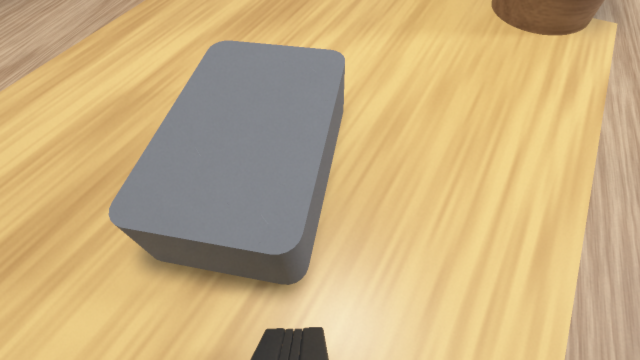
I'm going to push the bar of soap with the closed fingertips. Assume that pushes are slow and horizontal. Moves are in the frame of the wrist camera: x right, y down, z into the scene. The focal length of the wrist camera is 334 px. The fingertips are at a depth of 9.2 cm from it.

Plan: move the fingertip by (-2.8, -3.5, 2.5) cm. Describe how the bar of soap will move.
It slides, and turns clockwise by about 10° (seen from above).
